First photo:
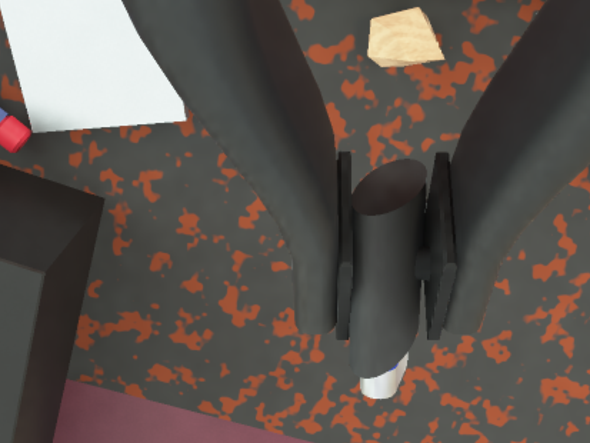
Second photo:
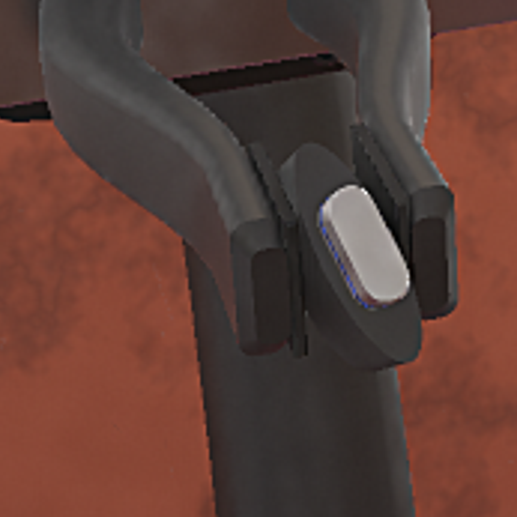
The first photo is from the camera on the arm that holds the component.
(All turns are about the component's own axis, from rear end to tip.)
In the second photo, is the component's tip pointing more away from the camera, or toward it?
toward

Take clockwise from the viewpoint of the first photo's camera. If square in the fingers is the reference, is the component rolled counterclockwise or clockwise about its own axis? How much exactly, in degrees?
clockwise, 16 deg

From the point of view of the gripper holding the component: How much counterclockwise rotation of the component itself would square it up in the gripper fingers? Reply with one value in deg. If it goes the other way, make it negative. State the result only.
16

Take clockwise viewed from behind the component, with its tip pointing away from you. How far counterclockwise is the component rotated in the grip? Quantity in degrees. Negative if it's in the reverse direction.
-16

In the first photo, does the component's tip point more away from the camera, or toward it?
away
